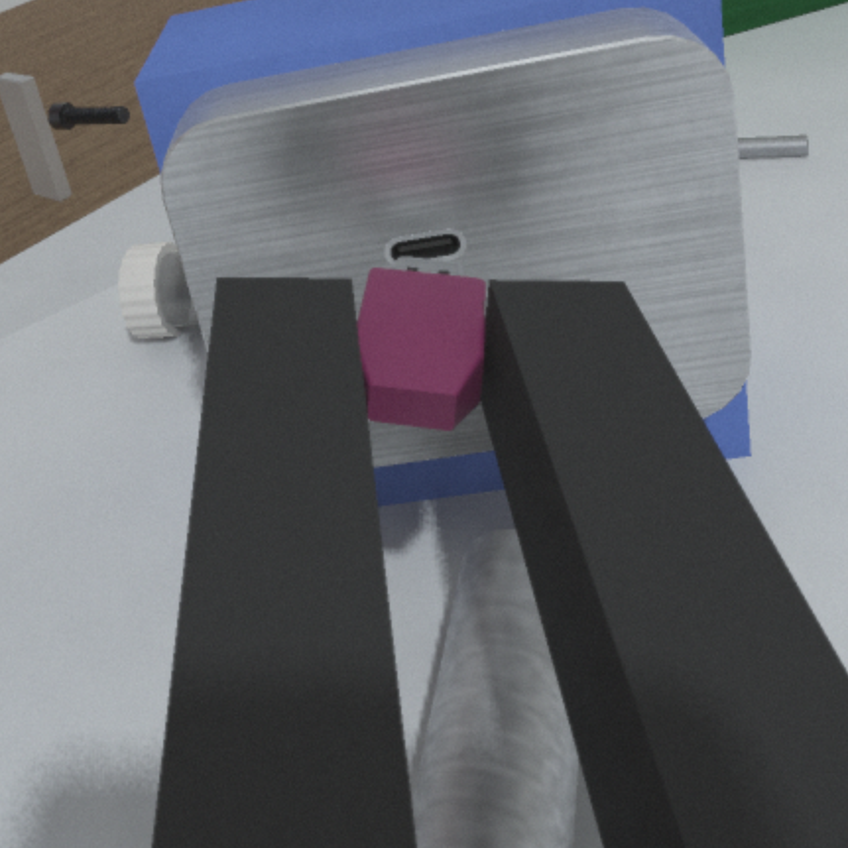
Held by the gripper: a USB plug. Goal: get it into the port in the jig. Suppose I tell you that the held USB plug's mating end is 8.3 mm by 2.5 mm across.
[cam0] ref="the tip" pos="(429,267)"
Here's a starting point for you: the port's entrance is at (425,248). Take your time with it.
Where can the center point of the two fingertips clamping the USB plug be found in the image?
(416,336)

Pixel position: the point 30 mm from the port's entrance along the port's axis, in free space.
(445,394)

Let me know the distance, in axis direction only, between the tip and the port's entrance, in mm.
5.1 mm

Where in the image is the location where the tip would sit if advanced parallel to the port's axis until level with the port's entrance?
(426,246)

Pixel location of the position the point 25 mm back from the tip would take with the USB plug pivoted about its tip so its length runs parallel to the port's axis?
(447,393)

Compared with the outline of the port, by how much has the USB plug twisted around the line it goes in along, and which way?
Clockwise, 13°.

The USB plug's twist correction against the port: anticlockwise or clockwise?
The twist correction is anticlockwise.

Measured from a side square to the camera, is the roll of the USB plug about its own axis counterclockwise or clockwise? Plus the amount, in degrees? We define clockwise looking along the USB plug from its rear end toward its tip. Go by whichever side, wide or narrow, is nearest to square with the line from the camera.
counterclockwise, 3°

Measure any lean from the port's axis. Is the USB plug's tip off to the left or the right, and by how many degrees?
The right, 7°

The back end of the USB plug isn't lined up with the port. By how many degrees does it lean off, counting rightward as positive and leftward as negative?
-7°

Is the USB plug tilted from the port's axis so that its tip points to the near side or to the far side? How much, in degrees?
far side, 2°

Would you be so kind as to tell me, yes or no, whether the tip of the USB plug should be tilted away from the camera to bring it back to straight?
No
